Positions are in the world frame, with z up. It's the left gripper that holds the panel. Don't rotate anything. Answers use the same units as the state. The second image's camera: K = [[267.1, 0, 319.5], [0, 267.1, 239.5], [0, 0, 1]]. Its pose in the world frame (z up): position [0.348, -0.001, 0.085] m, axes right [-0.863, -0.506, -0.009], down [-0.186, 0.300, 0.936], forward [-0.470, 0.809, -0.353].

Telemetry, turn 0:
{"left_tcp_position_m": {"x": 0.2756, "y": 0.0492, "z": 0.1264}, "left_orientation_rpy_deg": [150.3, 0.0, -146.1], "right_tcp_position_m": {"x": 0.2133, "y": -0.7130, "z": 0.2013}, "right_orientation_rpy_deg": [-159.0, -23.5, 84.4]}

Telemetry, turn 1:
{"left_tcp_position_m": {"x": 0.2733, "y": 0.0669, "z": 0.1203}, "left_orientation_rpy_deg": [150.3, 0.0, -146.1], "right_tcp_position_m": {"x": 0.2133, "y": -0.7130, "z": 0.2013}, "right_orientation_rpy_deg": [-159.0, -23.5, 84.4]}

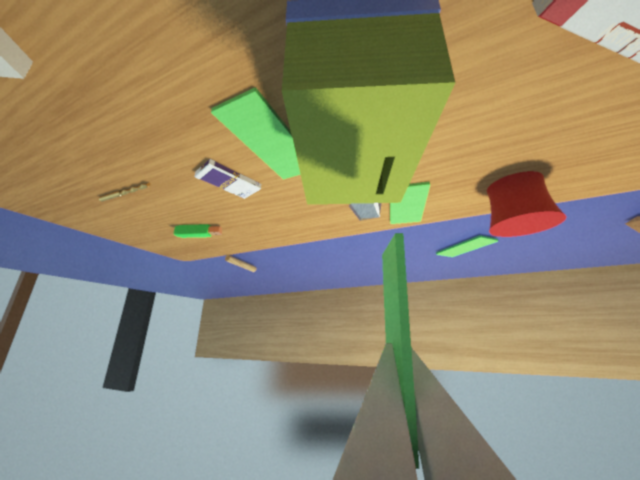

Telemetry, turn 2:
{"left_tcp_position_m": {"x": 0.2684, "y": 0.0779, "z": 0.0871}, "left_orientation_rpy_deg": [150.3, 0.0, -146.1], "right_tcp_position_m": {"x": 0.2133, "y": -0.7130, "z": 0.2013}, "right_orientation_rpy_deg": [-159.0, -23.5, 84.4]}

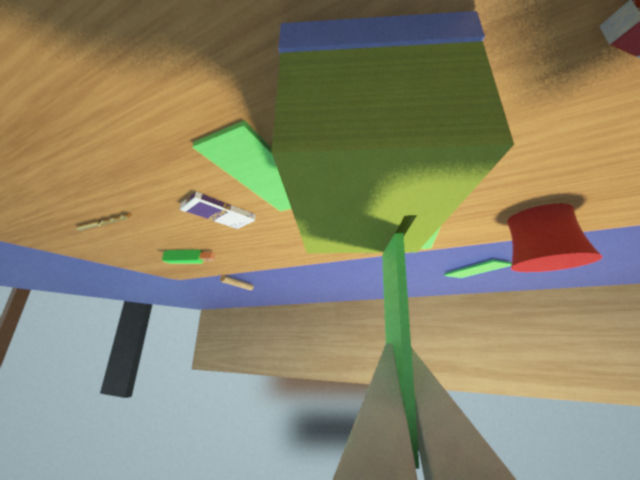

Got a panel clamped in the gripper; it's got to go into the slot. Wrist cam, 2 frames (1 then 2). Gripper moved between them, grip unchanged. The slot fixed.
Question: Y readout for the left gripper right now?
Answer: 0.0779 m
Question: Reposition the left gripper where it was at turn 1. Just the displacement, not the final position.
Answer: {"x": 0.0049, "y": -0.0110, "z": 0.0332}
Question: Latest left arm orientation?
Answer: [150.3, 0.0, -146.1]
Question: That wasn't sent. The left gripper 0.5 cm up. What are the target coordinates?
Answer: {"x": 0.2684, "y": 0.0779, "z": 0.0921}
